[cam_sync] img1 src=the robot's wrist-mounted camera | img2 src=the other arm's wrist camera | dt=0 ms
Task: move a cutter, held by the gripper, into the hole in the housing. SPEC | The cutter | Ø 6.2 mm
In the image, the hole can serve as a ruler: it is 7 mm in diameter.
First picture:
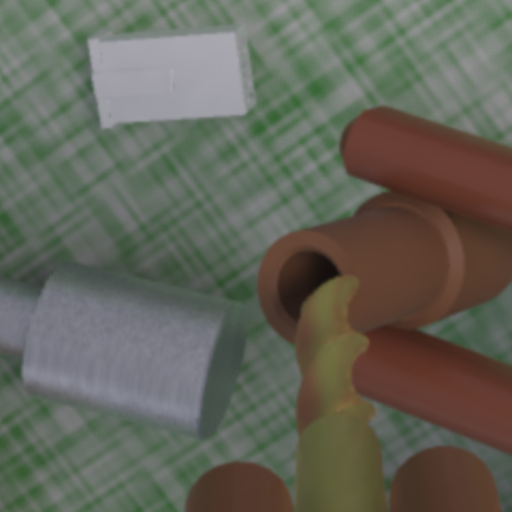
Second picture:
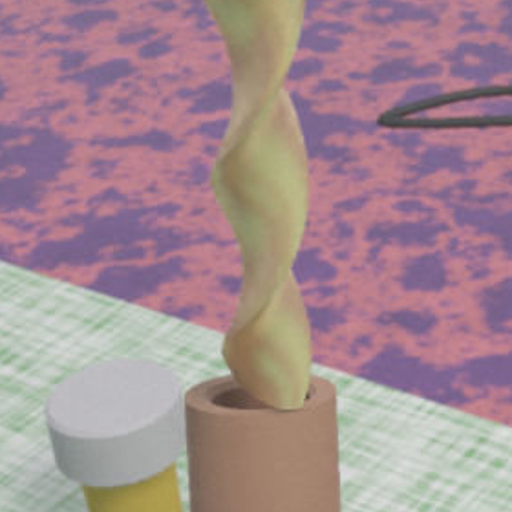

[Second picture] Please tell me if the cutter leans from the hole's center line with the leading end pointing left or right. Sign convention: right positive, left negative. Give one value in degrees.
0

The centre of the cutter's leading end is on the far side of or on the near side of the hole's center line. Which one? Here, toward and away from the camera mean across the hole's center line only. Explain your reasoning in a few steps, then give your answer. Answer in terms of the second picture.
The second picture: leading end at [267, 385], hole at [260, 392]
The first picture: leading end at [329, 297], hole at [307, 289]
Let g be the gap along the axis, d the offset away from the second picture's camera, and s the offset to the right in the second picture
s ≈ 0.5 mm
In the second picture it looks 0.4 mm out along the axis: 0.96 g + 0.29 d = 0.4
In the first picture it looks 1.3 mm across the axis (down is positive): -0.56 d - 0.83 s = 1.3
Solving: g = 1.3 mm, d = -3.1 mm
Answer: Near side

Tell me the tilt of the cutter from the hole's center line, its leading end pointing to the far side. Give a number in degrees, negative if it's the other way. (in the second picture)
+32
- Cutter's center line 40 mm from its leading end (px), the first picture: [339, 477]
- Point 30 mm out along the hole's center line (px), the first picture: [108, 353]
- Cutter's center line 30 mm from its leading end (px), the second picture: [254, 39]
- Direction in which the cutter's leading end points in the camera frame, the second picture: [0.00, 0.76, 0.65]
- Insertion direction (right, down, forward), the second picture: [0.04, 0.99, 0.14]
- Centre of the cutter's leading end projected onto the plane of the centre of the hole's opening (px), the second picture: [268, 405]
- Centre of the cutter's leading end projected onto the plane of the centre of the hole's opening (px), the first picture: [337, 295]
